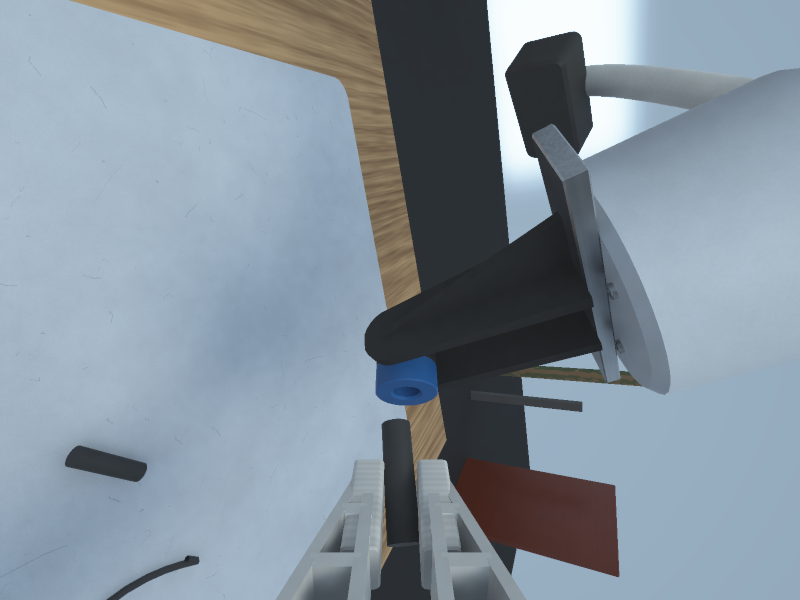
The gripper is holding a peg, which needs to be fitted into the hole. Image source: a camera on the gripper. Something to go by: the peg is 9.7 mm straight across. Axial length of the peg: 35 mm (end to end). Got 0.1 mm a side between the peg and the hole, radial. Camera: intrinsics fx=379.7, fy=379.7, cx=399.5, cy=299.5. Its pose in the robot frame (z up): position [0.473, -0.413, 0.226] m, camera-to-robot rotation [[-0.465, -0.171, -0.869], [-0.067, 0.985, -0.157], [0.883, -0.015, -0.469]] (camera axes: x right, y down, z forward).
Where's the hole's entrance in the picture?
[406, 393]
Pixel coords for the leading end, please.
[395, 424]
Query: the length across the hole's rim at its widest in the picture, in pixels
27
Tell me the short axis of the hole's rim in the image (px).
11
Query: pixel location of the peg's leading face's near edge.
[395, 418]
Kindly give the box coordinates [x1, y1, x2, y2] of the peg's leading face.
[381, 418, 409, 429]
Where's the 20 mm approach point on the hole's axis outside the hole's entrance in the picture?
[407, 448]
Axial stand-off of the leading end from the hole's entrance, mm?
13 mm
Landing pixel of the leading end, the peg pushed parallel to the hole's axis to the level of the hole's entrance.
[396, 388]
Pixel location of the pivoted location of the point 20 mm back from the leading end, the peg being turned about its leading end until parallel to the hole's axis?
[395, 488]
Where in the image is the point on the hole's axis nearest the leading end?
[407, 428]
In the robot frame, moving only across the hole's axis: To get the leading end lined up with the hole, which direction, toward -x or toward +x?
-x
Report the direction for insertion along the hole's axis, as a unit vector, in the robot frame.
[-0.40, -0.87, -0.28]
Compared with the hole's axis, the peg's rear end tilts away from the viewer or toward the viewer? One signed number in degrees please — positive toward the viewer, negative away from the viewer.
0
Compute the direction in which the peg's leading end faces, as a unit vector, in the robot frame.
[-0.37, -0.87, -0.34]
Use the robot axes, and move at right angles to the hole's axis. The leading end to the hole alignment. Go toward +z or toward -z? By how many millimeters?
2 mm +z
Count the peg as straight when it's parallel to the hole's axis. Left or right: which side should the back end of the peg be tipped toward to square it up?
Left
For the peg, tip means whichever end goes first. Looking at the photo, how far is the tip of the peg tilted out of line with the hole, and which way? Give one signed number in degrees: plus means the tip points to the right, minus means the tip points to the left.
-4°
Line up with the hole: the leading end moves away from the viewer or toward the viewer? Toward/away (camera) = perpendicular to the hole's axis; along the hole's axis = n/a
away
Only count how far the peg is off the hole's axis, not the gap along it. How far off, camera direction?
5 mm too close to the camera.
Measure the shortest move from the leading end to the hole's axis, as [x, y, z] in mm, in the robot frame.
[-5.5, 2.0, 1.7]
